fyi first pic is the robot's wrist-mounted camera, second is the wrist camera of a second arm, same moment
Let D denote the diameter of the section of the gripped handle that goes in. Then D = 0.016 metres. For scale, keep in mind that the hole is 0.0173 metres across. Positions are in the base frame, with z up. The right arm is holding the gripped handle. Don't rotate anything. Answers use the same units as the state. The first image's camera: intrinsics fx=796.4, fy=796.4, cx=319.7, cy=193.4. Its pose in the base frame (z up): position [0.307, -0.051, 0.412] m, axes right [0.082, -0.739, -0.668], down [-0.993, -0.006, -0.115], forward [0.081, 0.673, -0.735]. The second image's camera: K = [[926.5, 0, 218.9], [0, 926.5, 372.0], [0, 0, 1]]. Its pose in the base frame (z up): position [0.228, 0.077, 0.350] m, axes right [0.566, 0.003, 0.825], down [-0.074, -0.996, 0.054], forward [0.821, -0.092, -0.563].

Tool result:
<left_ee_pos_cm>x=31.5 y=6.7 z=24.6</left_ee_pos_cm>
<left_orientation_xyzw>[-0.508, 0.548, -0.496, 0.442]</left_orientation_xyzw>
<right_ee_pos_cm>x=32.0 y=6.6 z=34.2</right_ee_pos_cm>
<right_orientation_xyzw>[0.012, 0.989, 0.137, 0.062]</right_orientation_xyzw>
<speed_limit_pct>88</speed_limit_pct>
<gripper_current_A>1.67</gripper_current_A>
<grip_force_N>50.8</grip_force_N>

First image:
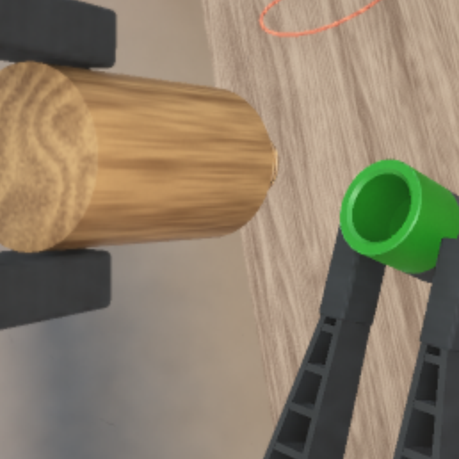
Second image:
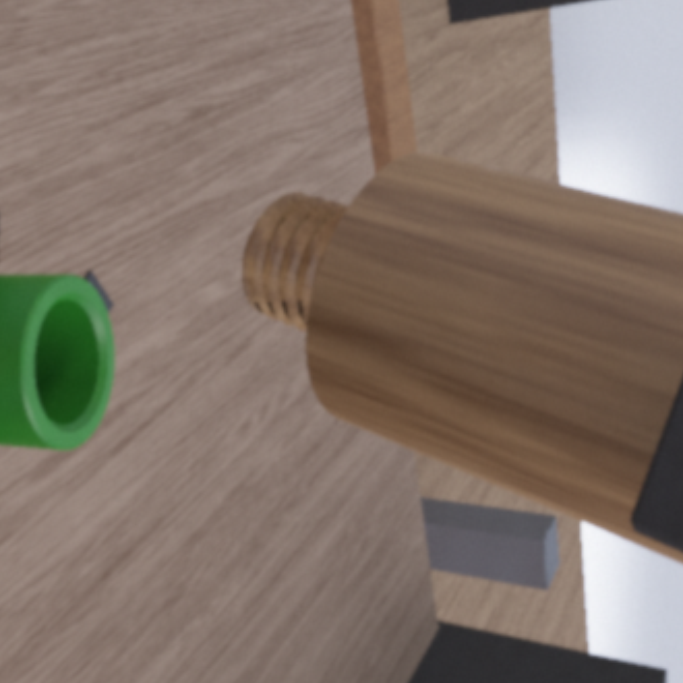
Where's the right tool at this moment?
x=32.0 y=6.6 z=34.2

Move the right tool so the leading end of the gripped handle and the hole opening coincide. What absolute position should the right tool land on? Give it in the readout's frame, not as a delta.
x=31.4 y=5.2 z=31.3

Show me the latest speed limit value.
88%
